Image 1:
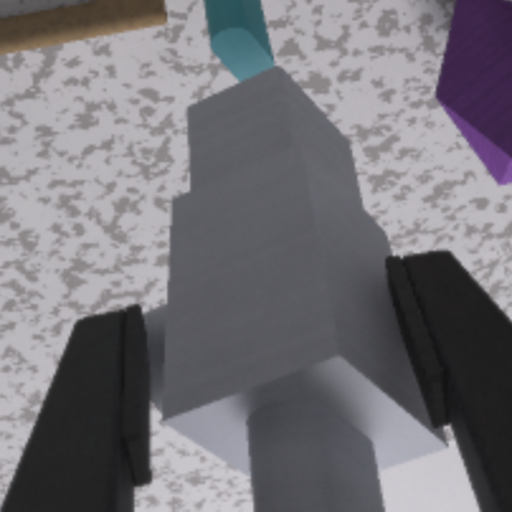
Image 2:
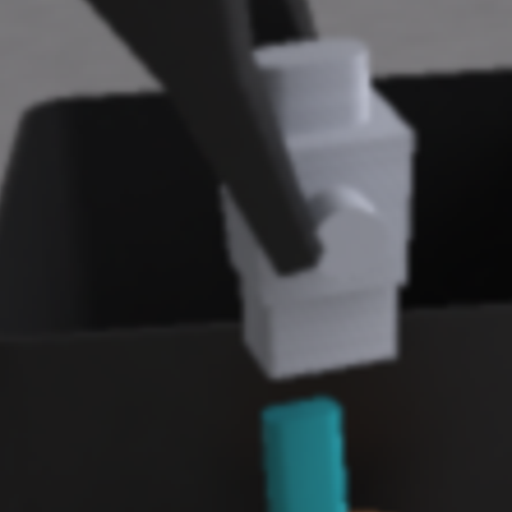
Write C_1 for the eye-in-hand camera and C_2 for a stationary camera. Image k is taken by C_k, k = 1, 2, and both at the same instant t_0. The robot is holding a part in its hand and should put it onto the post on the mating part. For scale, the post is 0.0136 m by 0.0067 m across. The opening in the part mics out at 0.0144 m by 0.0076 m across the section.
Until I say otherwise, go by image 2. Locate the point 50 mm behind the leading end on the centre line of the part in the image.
(309, 83)

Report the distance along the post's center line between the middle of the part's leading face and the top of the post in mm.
11 mm

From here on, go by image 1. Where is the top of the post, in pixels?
(243, 56)

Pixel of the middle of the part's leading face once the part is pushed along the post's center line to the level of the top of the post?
(259, 71)

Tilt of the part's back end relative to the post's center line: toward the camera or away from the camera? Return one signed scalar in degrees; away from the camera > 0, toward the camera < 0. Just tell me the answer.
2

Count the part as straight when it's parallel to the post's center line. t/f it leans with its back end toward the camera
false

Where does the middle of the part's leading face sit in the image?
(270, 125)

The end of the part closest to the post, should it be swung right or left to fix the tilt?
It should be swung left.

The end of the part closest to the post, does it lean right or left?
It leans right.

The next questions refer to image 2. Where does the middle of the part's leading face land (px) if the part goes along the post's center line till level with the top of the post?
(324, 405)

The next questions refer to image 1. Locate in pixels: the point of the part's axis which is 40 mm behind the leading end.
(307, 407)

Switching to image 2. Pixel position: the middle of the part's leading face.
(319, 348)

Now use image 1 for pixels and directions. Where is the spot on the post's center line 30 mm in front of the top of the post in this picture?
(275, 223)

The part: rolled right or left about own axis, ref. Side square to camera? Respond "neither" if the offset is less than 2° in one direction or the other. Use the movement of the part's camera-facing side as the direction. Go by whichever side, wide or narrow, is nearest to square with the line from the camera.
left

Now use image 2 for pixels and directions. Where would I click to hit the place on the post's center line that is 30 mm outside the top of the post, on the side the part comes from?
(288, 252)

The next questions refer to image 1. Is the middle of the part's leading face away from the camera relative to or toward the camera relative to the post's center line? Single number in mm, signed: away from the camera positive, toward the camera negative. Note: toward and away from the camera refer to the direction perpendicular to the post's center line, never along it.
4

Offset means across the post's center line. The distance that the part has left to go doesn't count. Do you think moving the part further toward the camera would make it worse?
No

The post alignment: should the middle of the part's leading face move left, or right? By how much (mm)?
left, 2 mm

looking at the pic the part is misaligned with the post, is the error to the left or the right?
to the right

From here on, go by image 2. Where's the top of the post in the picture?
(300, 410)

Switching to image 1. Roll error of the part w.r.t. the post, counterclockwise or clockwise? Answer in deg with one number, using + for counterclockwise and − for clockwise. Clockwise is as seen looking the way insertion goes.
2

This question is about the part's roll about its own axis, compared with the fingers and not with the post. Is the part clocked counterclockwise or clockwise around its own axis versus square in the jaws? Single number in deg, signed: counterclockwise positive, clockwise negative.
25

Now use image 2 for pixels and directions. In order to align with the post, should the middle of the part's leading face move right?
no

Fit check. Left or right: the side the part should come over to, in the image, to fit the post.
Left
